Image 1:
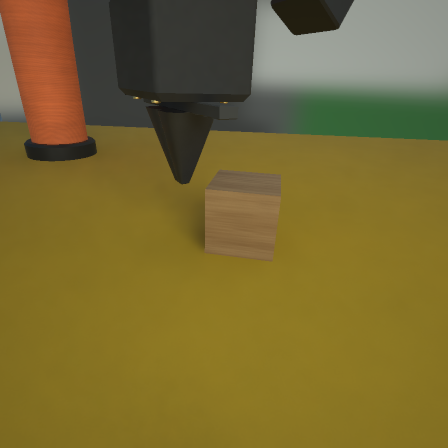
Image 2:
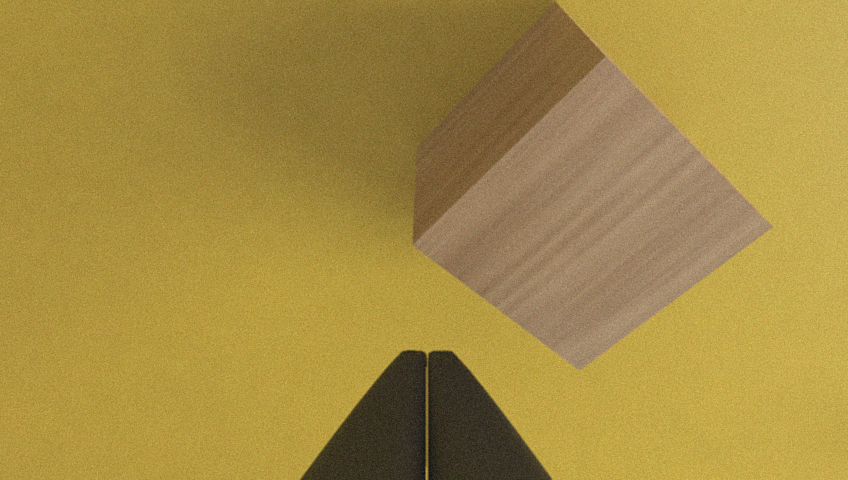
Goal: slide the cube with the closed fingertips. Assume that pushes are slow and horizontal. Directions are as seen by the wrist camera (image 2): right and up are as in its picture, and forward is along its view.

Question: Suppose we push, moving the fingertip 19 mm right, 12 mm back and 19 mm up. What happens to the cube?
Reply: It slides along with almost no turn.
